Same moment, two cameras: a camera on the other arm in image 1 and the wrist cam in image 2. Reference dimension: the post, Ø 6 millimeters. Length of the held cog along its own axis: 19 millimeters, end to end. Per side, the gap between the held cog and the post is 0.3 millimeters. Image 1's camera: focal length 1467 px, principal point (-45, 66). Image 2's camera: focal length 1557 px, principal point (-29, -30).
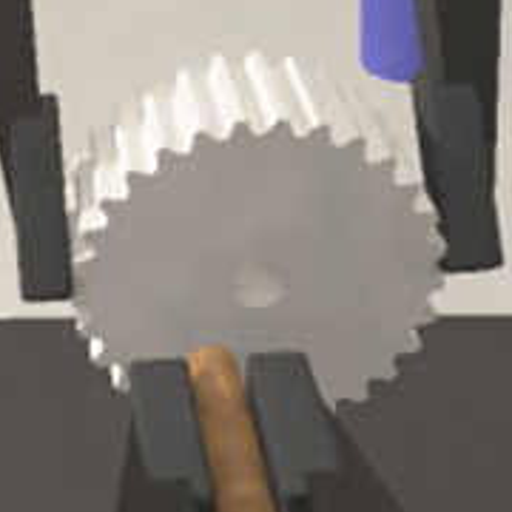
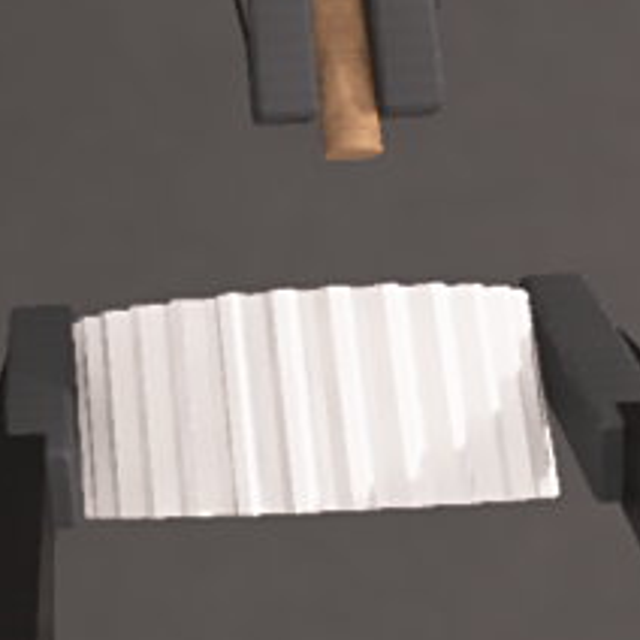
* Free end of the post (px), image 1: (210, 367)
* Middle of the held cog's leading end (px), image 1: (257, 284)
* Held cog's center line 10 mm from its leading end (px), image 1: (244, 241)
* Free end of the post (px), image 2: (353, 154)
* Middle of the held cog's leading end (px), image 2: (294, 312)
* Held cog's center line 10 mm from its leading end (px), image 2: (305, 414)
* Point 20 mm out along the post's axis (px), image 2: (377, 349)
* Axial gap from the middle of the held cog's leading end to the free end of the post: 15.9 mm
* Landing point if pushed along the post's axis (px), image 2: (277, 160)
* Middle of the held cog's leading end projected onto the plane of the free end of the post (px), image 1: (281, 363)

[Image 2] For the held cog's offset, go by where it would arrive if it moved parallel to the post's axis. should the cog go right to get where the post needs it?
yes

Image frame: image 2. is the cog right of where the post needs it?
no

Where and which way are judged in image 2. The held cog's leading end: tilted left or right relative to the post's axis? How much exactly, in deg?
0.0°

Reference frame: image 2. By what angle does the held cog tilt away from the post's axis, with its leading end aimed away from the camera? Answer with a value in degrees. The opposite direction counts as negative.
0.0

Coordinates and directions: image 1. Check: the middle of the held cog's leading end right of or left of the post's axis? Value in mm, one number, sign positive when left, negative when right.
-7.7

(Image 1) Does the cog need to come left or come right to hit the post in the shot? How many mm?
Left, 7.7 mm
